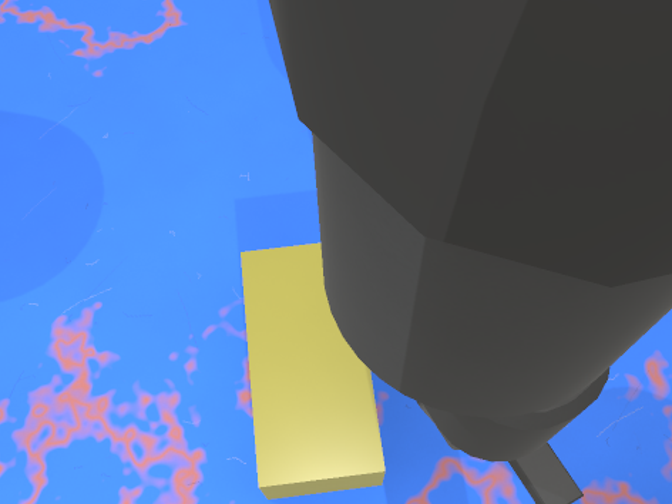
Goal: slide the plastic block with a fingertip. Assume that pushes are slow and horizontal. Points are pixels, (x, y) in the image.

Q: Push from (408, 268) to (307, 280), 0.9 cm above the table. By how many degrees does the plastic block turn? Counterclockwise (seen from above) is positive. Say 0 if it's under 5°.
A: 26
